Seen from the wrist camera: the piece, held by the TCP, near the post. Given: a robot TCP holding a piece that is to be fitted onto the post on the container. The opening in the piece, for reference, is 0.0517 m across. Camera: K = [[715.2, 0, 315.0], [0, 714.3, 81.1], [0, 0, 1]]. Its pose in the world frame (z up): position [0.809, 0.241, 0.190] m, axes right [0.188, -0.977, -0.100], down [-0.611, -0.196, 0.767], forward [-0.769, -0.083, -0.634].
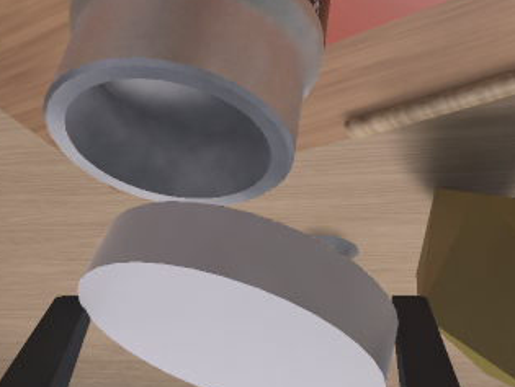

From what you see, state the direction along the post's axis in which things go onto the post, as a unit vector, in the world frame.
[0.00, 0.00, -1.00]
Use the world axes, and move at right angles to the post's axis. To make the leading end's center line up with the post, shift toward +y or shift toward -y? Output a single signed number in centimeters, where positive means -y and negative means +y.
-2.06
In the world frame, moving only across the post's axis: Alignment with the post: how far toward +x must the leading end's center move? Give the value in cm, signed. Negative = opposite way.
0.57
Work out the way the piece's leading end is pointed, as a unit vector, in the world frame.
[-0.01, -0.17, -0.99]
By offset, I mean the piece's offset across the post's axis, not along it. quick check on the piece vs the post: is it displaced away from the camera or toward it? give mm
away from the camera, 5.1 mm
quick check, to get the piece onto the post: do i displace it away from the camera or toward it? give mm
toward the camera, 5.1 mm
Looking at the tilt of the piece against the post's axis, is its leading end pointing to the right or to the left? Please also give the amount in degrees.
right, 10°
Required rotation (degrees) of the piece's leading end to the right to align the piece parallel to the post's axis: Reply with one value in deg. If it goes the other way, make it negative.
-10
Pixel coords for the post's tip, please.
[168, 145]
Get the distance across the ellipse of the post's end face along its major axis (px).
247 px
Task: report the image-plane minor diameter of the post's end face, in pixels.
131 px
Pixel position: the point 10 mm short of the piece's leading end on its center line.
[230, 340]
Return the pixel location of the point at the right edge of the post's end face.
[286, 169]
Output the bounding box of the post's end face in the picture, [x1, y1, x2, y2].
[46, 65, 288, 206]
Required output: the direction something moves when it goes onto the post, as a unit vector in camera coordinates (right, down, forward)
[0.10, -0.77, 0.63]
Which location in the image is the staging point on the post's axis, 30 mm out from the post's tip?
[128, 289]
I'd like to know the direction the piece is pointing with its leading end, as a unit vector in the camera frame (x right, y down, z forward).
[0.26, -0.72, 0.64]
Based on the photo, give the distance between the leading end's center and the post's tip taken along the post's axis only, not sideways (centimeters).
2.37 cm
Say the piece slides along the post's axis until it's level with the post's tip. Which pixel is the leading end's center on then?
[267, 179]
